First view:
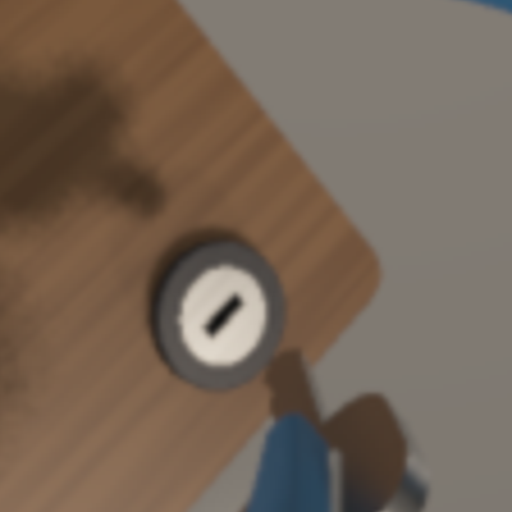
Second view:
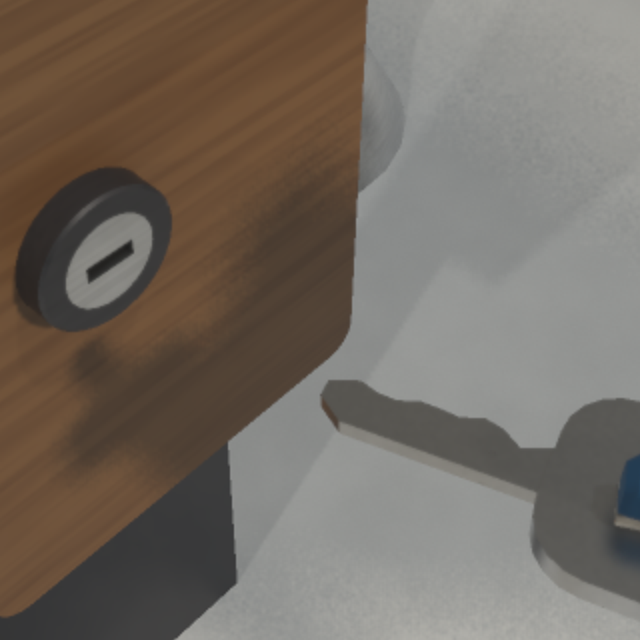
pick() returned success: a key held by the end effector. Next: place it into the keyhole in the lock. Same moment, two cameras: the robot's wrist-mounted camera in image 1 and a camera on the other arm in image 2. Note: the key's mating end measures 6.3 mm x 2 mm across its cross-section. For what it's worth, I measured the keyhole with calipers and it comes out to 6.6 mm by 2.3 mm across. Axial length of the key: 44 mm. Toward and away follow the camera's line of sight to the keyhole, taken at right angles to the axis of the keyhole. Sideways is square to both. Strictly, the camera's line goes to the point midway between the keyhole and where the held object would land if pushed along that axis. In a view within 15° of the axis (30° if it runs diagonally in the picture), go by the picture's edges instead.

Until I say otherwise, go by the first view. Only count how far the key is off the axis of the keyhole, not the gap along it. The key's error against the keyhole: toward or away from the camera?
Toward
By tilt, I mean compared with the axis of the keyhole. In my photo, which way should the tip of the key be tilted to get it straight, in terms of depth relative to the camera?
Toward the camera
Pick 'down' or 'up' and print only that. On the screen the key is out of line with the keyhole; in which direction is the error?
down
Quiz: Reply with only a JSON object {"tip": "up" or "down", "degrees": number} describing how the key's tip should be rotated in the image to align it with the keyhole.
{"tip": "down", "degrees": 17}
